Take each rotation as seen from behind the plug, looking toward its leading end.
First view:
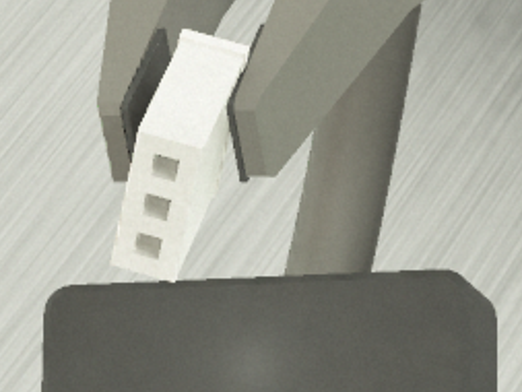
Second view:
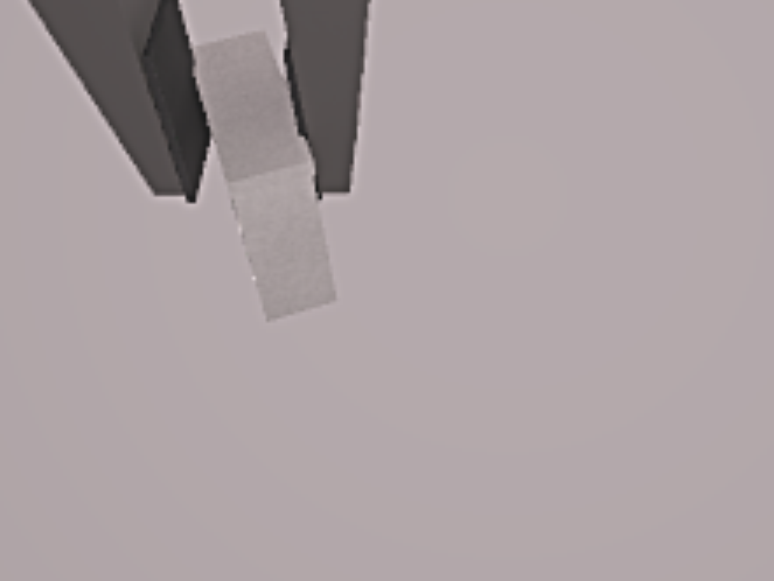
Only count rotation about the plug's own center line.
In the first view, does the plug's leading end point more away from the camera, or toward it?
toward

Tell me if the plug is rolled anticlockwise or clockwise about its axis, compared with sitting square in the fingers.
anticlockwise
